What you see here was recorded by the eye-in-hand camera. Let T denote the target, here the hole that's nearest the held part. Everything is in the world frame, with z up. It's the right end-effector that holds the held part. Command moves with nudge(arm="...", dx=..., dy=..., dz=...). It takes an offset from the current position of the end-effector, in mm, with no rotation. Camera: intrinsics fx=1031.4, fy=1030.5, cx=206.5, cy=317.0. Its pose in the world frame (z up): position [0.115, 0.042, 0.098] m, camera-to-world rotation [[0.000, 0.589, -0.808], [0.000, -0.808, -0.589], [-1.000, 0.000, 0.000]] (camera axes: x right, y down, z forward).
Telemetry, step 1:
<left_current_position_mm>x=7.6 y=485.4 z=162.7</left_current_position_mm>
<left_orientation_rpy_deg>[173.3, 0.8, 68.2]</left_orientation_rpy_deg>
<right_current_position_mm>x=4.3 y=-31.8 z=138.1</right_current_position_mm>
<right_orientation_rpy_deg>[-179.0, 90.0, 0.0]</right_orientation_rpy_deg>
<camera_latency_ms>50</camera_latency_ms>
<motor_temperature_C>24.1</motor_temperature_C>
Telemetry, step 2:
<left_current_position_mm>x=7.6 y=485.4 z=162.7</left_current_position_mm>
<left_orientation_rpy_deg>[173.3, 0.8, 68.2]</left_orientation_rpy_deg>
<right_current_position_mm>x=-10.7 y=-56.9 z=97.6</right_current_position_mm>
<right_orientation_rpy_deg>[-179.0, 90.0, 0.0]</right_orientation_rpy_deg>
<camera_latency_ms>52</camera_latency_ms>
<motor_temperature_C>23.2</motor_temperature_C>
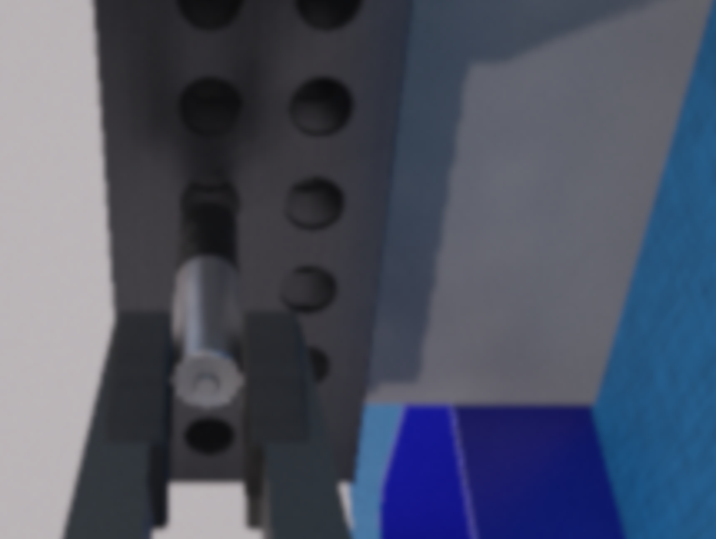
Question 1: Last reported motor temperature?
23.2 C
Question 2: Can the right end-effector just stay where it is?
nudge(arm="right", dx=0.0, dy=0.0, dz=0.0)
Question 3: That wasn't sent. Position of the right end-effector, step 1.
x=4.3 y=-31.8 z=138.1
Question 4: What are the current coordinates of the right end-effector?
x=-10.7 y=-56.9 z=97.6
